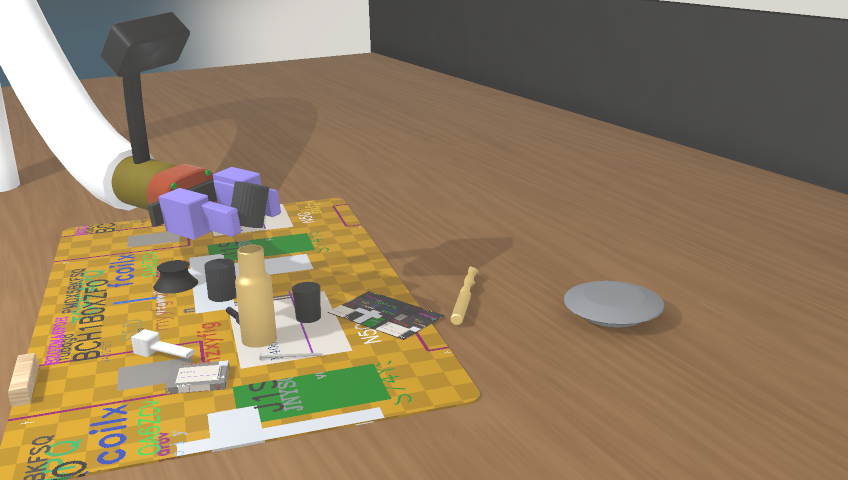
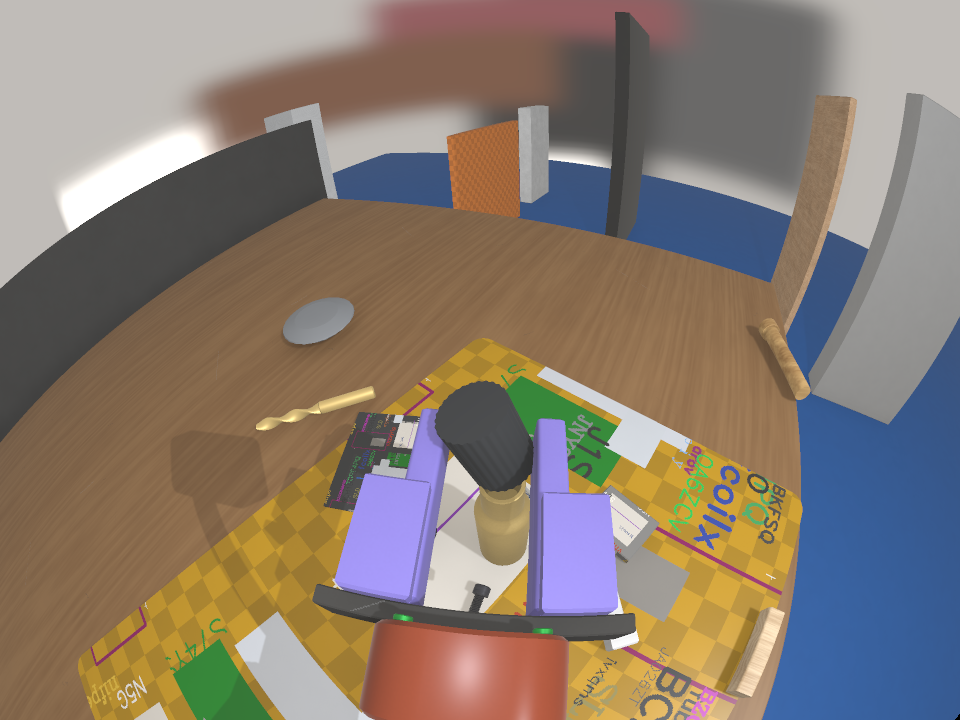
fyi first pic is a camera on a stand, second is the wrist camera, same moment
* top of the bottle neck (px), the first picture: [250, 249]
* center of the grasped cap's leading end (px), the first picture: [245, 224]
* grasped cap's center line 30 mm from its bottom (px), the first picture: [251, 186]
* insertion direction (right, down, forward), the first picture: [0.02, 0.93, 0.36]
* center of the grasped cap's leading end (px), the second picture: [503, 461]
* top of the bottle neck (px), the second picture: [502, 483]
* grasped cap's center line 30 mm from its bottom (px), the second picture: [472, 413]
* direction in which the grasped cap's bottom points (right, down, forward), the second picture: [0.38, 0.71, 0.58]
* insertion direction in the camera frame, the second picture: [0.06, 0.75, 0.66]
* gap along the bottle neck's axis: 20.0 mm
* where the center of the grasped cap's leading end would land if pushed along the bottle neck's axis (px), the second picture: [503, 486]
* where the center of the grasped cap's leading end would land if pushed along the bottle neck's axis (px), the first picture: [248, 248]
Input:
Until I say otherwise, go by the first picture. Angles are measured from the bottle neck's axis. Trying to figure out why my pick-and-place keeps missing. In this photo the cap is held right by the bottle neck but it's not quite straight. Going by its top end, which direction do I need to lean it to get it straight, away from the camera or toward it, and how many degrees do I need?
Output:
Toward the camera, 12°
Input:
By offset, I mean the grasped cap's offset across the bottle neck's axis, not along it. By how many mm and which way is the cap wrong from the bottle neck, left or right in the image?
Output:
1.5 mm left
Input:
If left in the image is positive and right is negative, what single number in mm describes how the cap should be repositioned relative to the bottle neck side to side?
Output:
-1.5 mm
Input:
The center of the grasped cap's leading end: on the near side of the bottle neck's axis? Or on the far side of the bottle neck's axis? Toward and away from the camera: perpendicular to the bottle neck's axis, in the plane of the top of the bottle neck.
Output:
far side
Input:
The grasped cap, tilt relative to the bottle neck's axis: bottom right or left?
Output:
left
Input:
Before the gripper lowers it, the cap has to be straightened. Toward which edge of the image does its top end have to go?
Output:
Left
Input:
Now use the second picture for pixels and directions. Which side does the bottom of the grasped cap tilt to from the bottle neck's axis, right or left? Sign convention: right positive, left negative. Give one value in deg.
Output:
19
